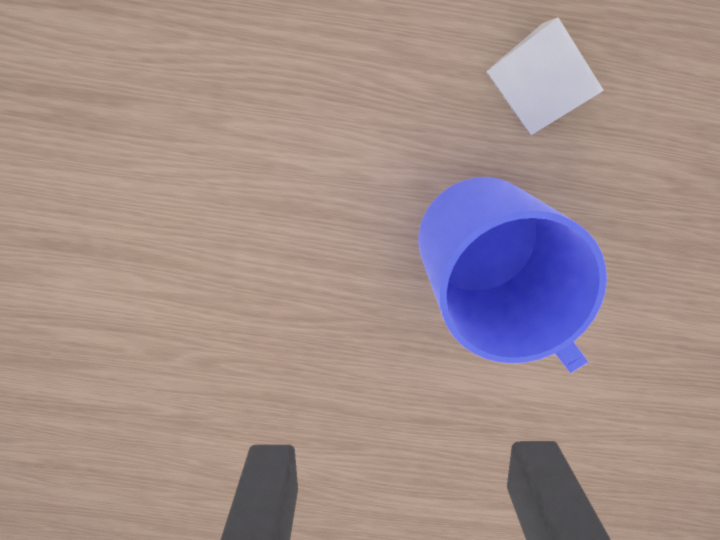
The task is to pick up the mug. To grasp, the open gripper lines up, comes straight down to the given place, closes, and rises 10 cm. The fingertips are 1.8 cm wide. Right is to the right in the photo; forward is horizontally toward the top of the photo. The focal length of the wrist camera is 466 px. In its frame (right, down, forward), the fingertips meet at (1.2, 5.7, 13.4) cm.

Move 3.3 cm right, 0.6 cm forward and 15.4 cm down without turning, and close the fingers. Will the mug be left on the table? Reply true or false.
false

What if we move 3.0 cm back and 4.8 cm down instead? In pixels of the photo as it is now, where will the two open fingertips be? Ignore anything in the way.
(315, 439) and (465, 437)

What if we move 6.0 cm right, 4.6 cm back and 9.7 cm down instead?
(442, 396) and (560, 394)
